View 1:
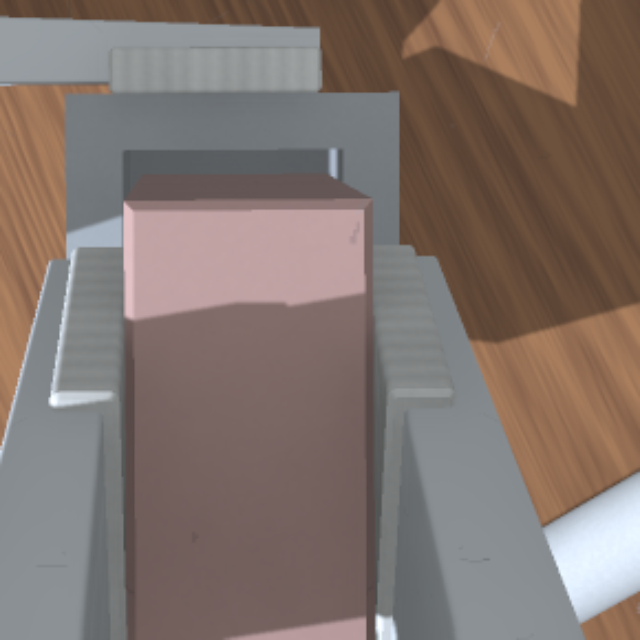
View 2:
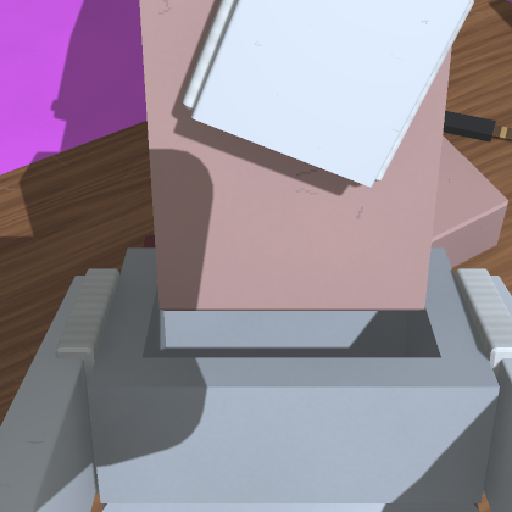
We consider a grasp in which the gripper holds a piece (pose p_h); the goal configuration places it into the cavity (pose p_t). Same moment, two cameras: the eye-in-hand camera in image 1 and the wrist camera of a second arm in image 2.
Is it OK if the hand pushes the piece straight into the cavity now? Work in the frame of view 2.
Yes. It's lined up and straight, so guide it straight in.
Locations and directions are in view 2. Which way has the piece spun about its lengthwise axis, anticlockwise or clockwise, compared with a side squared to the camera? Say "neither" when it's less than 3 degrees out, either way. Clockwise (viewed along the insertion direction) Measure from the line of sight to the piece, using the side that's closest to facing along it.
neither
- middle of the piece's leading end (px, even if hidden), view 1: [235, 339]
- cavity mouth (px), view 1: [233, 332]
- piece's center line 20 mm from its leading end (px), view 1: [240, 370]
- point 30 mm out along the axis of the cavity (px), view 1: [241, 378]
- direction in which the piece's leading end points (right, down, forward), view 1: [-0.02, -0.01, 1.00]
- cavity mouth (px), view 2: [289, 308]
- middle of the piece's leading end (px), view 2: [289, 276]
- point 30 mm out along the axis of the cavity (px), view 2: [292, 129]
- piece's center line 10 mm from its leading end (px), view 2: [290, 219]
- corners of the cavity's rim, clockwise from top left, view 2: [161, 266], [412, 266], [441, 357], [142, 357]
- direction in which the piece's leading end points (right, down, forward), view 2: [0.00, 0.89, 0.45]
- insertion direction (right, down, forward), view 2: [0.00, 0.89, 0.45]
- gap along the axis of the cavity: 6 mm
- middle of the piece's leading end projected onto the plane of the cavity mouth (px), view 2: [289, 308]
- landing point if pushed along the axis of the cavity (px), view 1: [233, 332]
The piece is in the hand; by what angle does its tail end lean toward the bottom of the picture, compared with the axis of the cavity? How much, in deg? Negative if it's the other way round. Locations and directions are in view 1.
0.0
